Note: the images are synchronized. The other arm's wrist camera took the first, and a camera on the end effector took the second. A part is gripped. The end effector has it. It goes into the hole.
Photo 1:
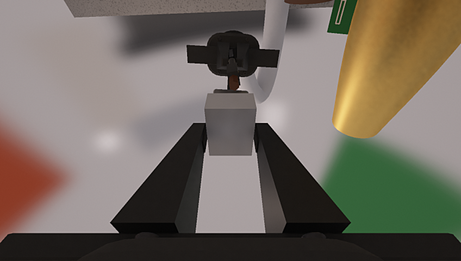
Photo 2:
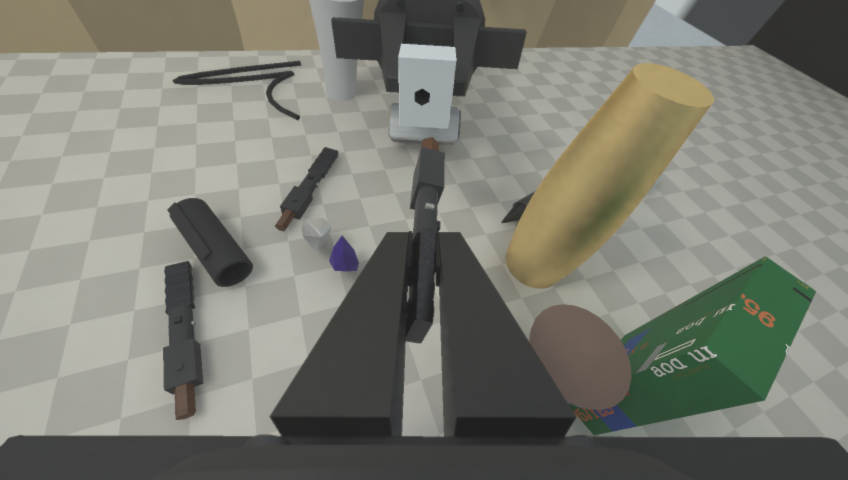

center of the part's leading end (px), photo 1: x=234, y=86
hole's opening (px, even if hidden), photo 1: x=227, y=116
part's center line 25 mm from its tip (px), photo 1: x=233, y=73
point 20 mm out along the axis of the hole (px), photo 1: x=228, y=99
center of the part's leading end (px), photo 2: x=429, y=144
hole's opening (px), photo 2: x=422, y=97
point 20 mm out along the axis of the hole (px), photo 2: x=420, y=118
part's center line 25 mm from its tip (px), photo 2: x=427, y=183
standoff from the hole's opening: 34.1 mm
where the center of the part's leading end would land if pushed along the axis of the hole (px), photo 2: x=431, y=105
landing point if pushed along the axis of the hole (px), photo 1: x=235, y=111
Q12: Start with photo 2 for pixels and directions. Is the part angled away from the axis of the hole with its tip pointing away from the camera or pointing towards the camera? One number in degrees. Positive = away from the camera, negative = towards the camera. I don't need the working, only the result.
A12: 0.7
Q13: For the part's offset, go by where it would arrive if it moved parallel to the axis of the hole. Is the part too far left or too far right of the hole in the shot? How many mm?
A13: Right, 4.4 mm
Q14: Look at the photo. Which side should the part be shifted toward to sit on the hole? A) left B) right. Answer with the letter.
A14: A
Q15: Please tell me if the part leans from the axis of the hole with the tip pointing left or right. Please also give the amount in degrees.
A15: 1.0° right
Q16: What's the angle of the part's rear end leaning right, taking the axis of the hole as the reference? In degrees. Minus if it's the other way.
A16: -1.0
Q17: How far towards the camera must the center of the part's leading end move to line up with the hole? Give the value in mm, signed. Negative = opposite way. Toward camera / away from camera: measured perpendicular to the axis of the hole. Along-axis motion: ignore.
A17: 3.5
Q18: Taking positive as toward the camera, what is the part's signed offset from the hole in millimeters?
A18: -3.5 mm
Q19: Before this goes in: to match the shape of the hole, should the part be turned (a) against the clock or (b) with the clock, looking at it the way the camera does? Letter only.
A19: a
